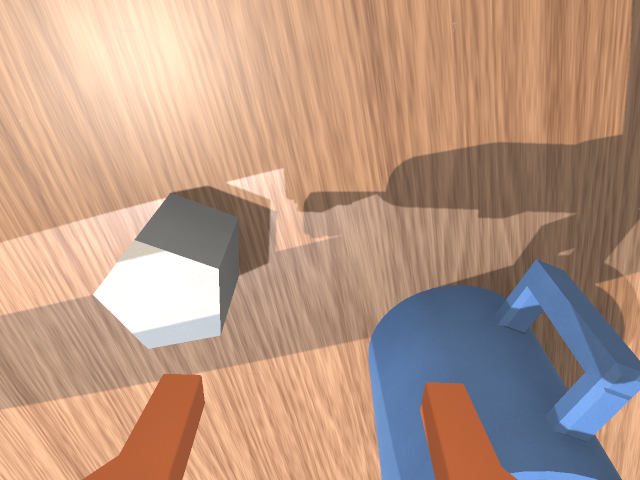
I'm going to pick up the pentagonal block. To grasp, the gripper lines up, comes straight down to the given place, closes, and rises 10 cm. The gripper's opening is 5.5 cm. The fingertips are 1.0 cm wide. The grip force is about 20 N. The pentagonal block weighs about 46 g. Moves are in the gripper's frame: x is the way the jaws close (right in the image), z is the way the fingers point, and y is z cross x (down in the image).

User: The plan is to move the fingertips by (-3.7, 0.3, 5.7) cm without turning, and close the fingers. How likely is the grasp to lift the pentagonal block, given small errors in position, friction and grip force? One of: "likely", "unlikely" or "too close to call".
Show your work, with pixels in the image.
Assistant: Open fingertips: (137, 272) and (289, 277)
Their height above the table: 2.5 cm
Way in: a finger hits the pentagonal block at (124, 305).
Answer: unlikely

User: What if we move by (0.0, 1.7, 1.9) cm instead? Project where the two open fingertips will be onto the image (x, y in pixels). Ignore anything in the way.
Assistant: (222, 382) and (403, 388)

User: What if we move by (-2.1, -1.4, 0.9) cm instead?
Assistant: (123, 320) and (339, 327)
